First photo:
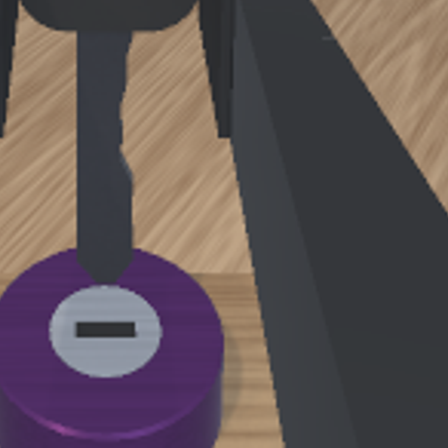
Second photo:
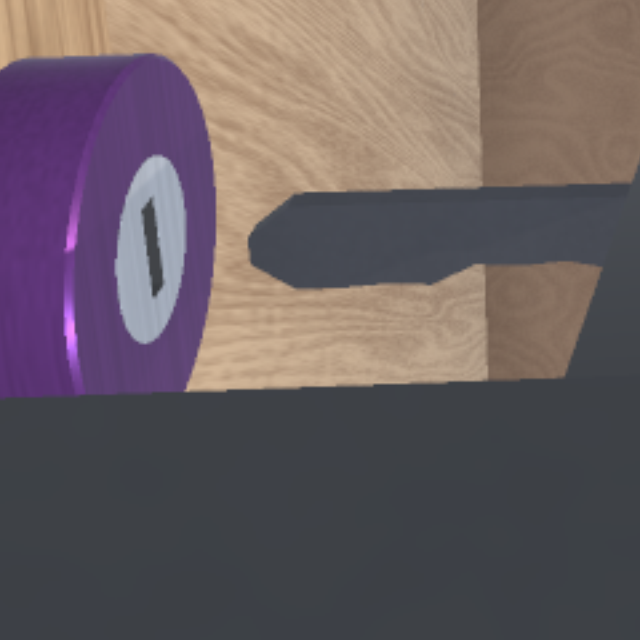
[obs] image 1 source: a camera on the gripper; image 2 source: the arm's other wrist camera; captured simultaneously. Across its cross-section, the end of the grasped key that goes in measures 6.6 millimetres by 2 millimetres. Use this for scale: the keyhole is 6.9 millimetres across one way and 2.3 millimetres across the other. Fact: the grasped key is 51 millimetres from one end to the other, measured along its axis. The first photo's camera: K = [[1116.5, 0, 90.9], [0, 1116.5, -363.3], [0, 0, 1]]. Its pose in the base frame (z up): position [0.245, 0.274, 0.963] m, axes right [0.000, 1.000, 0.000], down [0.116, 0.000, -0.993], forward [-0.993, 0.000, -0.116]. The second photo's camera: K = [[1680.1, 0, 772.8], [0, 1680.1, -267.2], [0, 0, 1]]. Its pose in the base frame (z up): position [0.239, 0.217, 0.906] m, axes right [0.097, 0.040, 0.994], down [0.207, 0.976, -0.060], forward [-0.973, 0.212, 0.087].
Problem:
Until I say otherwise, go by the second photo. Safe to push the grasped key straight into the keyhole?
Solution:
Yes. It's lined up and straight, so push it straight in.
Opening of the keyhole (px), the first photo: (105, 329)
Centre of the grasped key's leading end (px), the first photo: (105, 276)
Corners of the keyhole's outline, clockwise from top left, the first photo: (75, 321), (135, 321), (136, 337), (74, 337)
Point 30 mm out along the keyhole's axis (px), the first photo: (106, 94)
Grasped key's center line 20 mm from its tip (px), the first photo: (107, 119)
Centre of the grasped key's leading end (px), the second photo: (253, 244)
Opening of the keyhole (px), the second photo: (152, 247)
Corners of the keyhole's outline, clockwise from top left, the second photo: (152, 194), (164, 284), (152, 301), (140, 210)
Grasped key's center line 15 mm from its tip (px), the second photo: (466, 238)
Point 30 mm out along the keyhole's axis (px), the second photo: (579, 232)
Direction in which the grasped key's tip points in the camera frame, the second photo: [-1.00, 0.03, 0.01]
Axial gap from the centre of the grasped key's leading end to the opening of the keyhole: 7 mm
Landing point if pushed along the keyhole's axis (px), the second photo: (152, 248)
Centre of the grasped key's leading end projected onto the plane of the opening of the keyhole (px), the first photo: (105, 329)
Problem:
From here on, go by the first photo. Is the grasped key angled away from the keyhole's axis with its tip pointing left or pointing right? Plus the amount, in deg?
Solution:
0°
